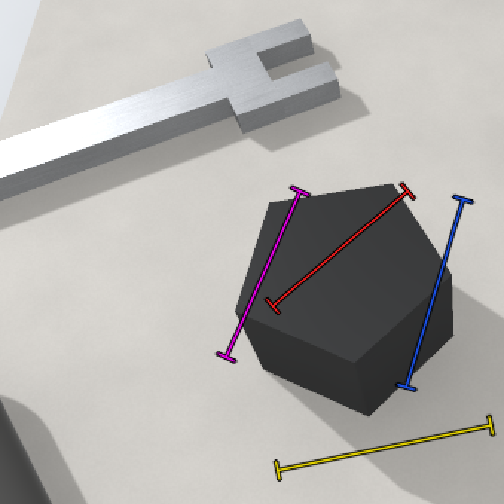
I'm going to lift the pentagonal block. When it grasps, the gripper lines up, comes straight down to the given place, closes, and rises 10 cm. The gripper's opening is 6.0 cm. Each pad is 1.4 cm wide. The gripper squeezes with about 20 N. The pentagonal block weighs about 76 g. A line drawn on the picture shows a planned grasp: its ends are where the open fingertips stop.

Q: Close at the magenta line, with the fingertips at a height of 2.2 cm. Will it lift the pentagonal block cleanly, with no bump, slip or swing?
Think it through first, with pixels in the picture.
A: Open fingertips: [226, 357] and [300, 191]
Way in: clear.
The fingers overlap it by 1.4 cm from their tips.
Width at the pads: 4.0 cm
Once gripped, the pads press on it about 20° from head-on.
Weight: about 76 g
Center of mass: [348, 296], 2.4 cm horizontally from the middle of where it's gripped
The pads can hold that.
Answer: Yes
